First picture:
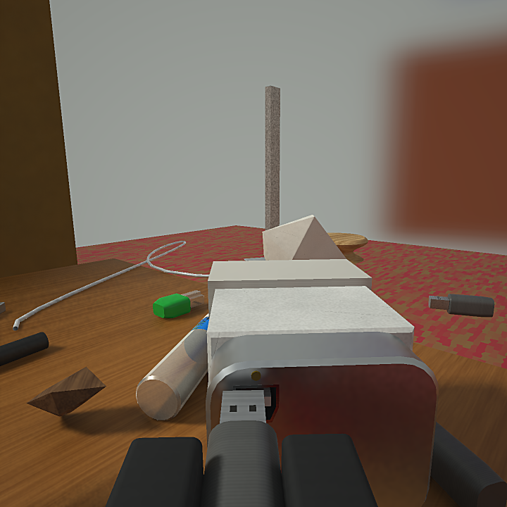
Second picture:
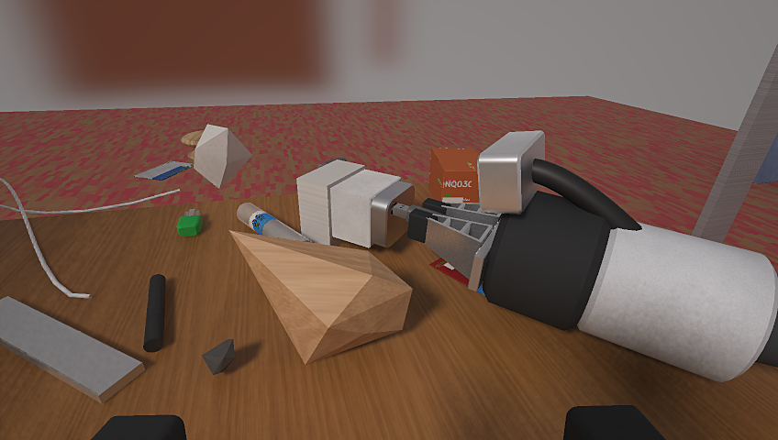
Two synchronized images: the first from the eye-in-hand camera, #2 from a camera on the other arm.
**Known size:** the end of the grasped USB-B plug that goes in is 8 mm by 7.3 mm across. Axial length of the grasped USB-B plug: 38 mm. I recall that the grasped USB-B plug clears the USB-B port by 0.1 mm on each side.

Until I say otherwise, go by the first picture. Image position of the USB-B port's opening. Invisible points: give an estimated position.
(256, 404)

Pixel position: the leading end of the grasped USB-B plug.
(243, 405)

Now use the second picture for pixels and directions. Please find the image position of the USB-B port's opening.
(393, 208)

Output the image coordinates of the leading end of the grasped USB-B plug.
(395, 209)

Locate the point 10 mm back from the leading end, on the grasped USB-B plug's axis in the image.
(406, 212)

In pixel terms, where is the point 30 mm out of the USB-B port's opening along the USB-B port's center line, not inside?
(430, 218)

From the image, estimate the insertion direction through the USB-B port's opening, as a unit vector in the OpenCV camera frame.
[-0.88, -0.24, 0.41]

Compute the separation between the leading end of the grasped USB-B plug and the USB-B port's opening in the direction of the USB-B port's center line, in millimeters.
3

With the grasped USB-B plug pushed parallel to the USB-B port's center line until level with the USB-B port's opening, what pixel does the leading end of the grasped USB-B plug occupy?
(391, 208)

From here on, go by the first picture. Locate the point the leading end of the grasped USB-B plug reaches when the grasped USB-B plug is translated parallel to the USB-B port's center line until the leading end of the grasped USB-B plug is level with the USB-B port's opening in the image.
(243, 397)

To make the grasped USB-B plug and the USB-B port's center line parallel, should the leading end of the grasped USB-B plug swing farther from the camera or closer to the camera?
farther

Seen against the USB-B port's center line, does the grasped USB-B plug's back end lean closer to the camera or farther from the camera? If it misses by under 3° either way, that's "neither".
neither

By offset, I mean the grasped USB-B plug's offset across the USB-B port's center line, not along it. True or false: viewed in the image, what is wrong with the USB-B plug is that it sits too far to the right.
False

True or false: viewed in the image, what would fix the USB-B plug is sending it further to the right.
True

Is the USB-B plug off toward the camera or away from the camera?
toward the camera

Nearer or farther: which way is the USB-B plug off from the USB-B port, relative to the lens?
Nearer

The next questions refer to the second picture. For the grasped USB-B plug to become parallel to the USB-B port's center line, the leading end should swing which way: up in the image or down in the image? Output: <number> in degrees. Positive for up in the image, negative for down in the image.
-3

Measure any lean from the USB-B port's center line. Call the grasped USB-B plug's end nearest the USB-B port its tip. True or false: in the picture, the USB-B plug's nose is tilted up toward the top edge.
True

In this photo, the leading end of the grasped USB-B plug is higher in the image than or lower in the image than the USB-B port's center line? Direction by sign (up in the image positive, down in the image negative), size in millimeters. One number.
0

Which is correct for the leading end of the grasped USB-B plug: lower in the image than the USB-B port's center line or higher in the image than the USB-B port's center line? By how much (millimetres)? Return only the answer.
0 mm
